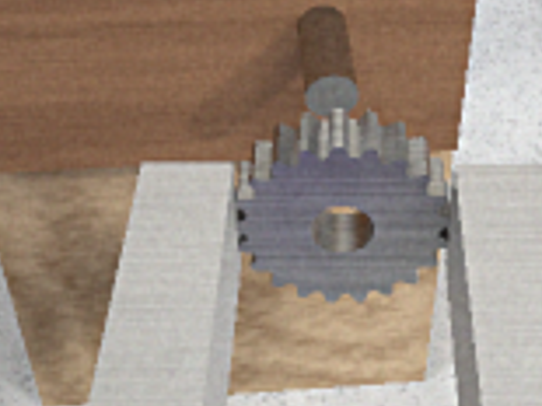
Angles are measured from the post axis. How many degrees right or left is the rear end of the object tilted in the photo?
5.7° left.
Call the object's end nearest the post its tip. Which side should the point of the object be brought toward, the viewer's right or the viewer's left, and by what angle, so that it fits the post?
The viewer's left, 5.7°
